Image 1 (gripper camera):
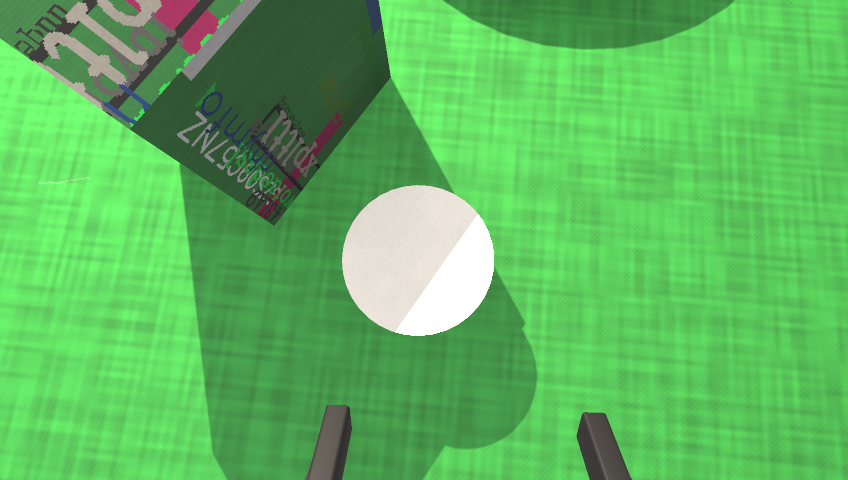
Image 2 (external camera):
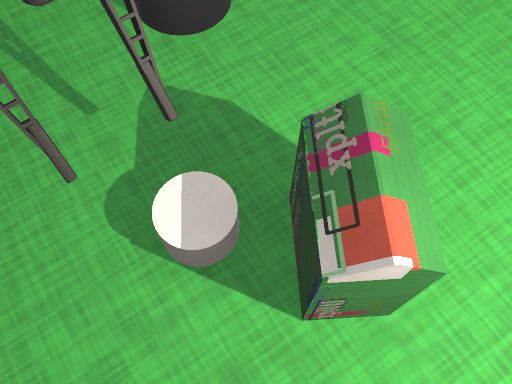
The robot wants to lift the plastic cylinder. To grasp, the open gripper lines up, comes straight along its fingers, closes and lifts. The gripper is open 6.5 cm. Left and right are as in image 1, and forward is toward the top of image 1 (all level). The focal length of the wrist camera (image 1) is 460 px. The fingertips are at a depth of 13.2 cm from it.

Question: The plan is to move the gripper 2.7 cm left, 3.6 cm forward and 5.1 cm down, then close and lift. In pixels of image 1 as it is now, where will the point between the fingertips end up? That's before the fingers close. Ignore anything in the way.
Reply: (388, 303)

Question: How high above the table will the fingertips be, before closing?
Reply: 0.9 cm

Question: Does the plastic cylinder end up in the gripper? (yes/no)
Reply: no

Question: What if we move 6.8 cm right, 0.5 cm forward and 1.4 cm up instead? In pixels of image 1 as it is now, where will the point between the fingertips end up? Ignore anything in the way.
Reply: (735, 413)

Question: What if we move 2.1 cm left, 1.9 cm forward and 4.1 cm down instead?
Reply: (400, 346)

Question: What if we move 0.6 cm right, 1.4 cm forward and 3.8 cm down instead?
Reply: (472, 362)

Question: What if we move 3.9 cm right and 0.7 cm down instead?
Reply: (593, 416)
